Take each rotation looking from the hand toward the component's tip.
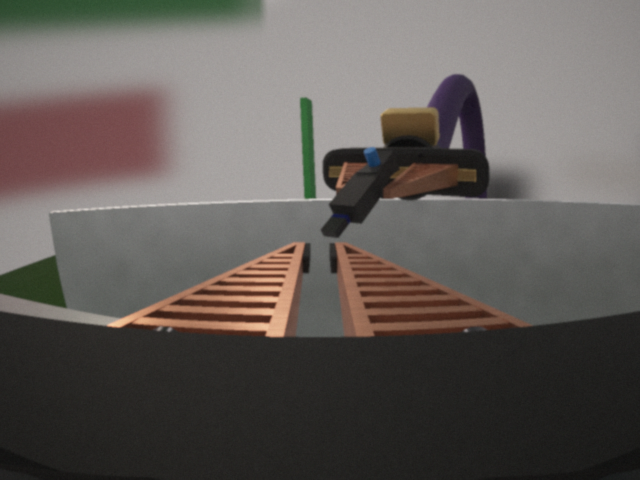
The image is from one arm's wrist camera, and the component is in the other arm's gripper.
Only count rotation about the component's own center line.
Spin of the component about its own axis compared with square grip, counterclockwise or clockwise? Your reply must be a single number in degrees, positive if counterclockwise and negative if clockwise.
-10
